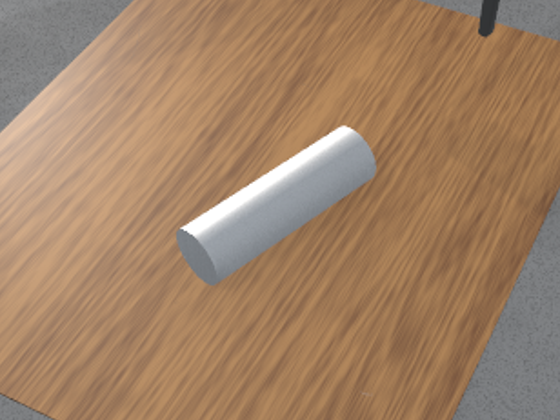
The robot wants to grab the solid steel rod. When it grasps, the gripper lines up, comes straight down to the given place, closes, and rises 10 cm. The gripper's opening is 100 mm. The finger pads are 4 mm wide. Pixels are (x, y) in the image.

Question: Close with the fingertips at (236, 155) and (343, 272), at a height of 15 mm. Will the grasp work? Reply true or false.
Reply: true
